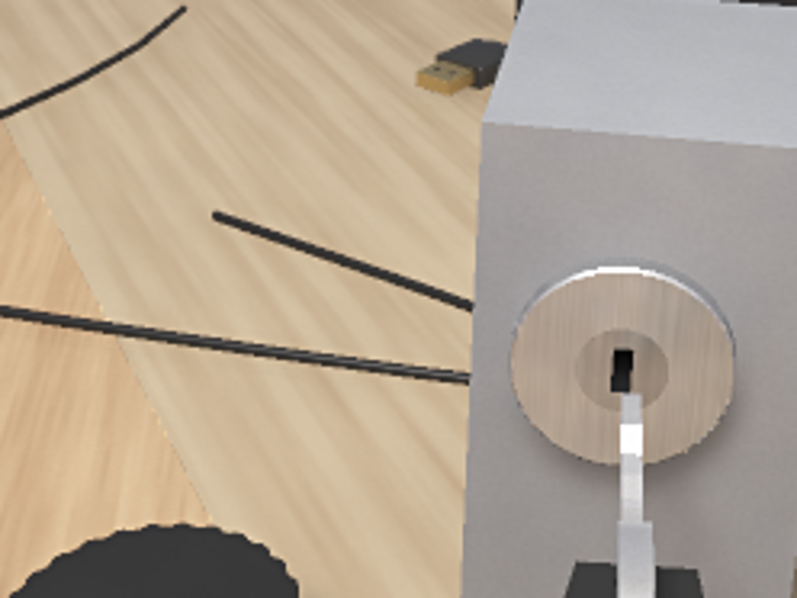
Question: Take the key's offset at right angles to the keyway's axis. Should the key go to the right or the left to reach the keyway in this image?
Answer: The left
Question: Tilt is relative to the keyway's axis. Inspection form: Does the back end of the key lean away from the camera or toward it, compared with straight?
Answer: The back end leans 2° away from the camera.
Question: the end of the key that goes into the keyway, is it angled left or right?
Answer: left
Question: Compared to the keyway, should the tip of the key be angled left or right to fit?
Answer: Right.
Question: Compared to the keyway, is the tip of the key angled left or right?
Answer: Left.
